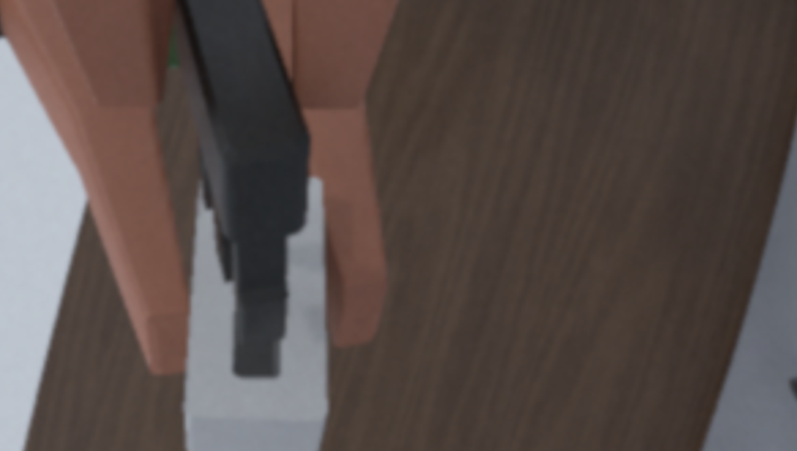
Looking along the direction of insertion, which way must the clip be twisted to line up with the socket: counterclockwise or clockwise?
clockwise
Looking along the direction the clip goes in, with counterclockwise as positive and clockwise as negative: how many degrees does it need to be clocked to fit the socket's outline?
-15°
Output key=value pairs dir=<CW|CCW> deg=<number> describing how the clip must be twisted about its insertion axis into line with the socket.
dir=CW deg=15
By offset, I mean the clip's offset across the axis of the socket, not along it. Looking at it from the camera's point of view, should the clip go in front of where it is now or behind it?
behind
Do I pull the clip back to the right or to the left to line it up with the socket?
right
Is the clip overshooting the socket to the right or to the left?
left
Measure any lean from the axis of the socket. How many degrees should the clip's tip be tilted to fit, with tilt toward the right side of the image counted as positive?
-3°
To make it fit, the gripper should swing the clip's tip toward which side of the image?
Left
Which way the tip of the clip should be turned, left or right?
It should be turned to the left.
